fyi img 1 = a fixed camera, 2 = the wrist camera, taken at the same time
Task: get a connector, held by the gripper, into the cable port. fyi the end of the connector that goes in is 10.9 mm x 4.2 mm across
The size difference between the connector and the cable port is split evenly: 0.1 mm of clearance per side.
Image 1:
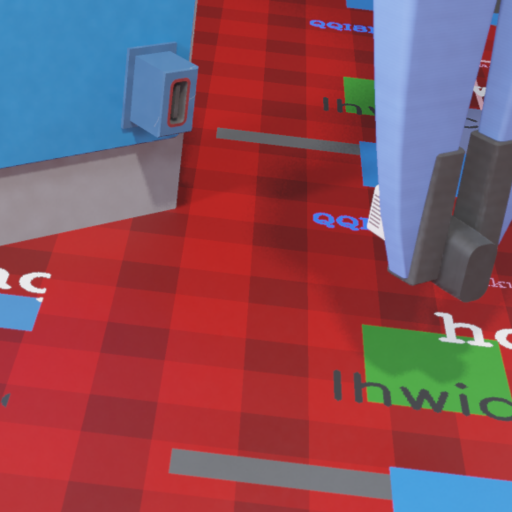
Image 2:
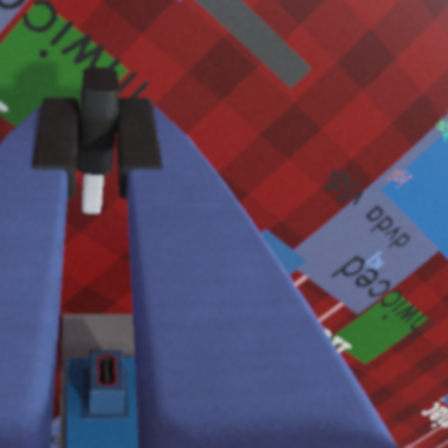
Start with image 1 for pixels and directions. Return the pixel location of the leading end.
(377, 205)

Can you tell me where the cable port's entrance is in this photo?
(178, 102)

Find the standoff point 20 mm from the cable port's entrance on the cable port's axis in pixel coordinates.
(226, 130)

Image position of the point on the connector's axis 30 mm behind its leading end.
(468, 266)

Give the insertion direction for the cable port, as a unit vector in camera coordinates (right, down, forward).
[-0.59, -0.44, 0.67]

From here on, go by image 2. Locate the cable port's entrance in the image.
(106, 369)

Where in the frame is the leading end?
(91, 200)

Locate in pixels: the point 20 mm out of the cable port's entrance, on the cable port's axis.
(108, 329)

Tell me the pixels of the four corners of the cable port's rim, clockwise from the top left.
(99, 356), (113, 356), (114, 383), (100, 383)

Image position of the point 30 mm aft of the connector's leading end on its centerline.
(99, 90)

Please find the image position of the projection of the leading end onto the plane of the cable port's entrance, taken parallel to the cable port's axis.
(88, 368)

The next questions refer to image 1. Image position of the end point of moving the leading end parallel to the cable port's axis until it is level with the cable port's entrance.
(196, 101)

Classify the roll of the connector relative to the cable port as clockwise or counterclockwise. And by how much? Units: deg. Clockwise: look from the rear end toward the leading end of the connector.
Clockwise, 1 degree

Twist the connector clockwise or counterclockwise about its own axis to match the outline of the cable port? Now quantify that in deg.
Counterclockwise, 1 degree

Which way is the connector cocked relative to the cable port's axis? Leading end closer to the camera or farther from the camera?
Farther

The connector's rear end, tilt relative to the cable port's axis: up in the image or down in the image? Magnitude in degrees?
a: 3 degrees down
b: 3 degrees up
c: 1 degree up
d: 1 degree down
a

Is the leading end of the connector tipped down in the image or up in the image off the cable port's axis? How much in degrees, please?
Up, 3 degrees

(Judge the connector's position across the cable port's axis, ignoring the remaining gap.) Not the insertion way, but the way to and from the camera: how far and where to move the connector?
5 mm closer to the camera

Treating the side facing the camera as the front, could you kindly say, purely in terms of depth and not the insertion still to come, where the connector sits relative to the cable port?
Behind it
